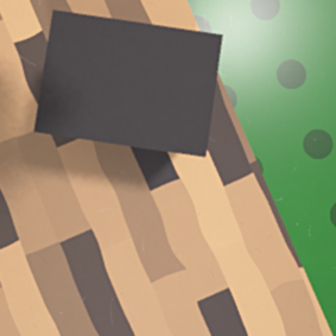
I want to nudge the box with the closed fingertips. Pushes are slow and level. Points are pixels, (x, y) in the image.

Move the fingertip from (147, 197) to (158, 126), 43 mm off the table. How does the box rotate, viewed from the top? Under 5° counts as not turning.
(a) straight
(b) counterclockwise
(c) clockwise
b
